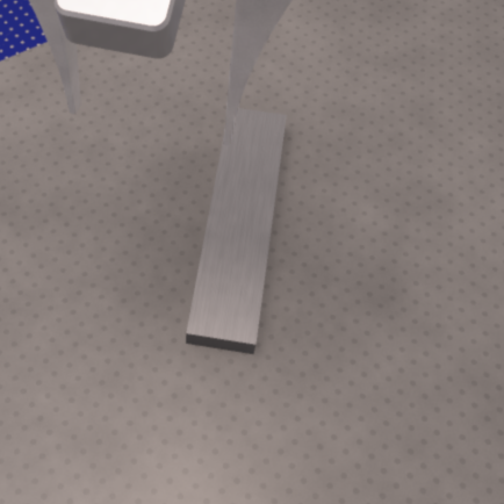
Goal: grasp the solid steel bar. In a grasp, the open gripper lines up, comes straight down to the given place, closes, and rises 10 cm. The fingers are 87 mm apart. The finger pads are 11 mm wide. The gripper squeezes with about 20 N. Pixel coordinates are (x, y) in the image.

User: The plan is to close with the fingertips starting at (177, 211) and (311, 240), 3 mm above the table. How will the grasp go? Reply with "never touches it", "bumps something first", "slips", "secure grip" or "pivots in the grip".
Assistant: secure grip
